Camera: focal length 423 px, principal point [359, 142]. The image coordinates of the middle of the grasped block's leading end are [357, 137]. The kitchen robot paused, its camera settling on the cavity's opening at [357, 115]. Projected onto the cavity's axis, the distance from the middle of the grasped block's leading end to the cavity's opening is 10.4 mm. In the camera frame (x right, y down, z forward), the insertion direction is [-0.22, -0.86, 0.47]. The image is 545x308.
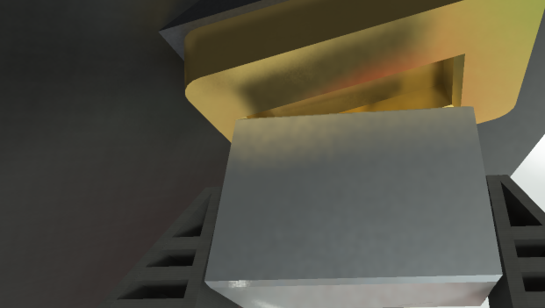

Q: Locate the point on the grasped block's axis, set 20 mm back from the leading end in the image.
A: [356, 214]
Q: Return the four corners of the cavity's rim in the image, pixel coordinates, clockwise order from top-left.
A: [245, 121], [456, 61], [453, 110], [277, 159]
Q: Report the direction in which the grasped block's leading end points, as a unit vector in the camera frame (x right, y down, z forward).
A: [0.00, -0.85, 0.53]
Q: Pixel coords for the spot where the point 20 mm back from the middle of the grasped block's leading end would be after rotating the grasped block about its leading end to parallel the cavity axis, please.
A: [376, 214]
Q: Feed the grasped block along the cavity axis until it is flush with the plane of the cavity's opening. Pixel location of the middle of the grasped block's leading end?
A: [348, 102]
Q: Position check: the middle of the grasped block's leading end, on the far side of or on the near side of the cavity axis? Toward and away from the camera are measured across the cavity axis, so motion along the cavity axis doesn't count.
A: Near side
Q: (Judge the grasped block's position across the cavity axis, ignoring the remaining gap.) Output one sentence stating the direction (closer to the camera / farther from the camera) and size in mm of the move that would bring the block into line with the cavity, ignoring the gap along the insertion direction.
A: Move it 7 mm farther from the camera.
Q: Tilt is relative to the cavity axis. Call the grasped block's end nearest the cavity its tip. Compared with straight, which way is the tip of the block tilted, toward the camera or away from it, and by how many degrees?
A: Away from the camera, 5°
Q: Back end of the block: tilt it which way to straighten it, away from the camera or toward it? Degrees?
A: Away from the camera, 5°
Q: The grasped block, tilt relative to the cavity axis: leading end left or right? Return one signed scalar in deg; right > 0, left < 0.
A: 12
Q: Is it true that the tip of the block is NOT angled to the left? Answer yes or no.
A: yes
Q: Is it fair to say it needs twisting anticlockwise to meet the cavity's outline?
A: Yes
